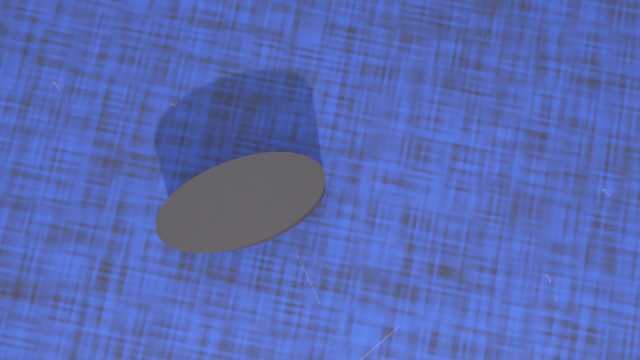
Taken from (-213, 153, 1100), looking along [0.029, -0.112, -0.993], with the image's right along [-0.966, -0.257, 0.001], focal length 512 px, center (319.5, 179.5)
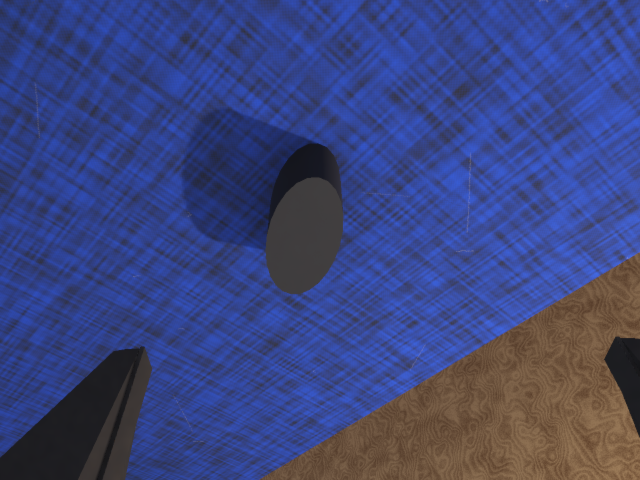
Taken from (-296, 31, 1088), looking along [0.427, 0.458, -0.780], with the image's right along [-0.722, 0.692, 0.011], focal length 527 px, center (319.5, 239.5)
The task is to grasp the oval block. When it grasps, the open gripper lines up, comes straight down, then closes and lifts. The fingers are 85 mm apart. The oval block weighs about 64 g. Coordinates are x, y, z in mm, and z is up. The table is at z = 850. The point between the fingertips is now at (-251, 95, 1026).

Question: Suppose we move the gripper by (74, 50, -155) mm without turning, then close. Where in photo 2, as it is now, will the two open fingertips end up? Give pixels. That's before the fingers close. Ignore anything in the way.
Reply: (219, 226) and (383, 223)

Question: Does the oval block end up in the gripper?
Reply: Yes

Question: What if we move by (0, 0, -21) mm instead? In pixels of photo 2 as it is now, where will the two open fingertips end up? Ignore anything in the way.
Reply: (172, 280) and (566, 272)

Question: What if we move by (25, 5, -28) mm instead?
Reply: (132, 321) and (471, 314)

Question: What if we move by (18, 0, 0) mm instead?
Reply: (97, 397) and (524, 388)

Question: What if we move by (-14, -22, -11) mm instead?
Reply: (107, 208) and (604, 197)

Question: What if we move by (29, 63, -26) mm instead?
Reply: (288, 427) and (571, 421)

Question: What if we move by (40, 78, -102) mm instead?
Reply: (302, 293) and (498, 289)

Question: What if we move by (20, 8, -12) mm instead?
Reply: (139, 370) and (514, 362)
